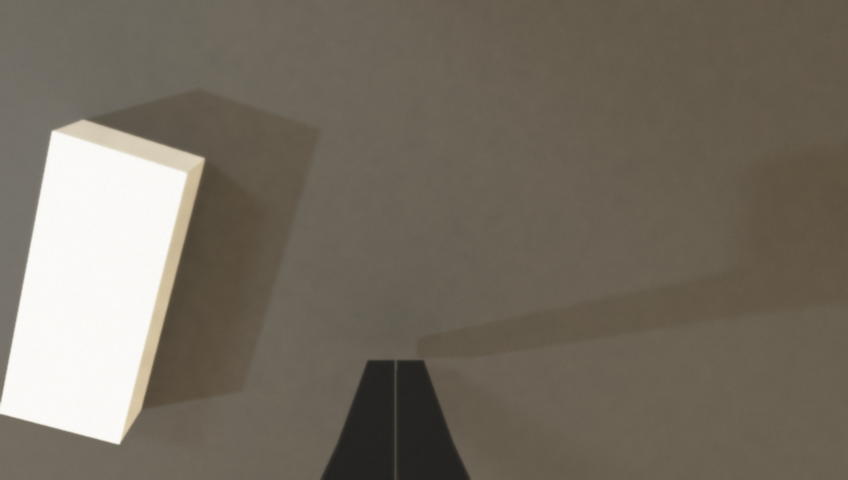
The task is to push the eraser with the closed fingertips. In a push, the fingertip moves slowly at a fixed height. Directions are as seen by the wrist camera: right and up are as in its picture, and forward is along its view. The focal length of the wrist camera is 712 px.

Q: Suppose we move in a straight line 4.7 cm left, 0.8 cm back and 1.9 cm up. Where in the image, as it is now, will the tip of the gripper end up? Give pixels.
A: (127, 268)

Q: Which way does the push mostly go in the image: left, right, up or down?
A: left

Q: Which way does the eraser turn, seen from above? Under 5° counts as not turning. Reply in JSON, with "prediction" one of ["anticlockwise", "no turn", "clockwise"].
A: {"prediction": "anticlockwise"}

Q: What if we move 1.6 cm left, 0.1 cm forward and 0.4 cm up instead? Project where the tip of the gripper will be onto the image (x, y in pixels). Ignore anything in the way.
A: (312, 348)
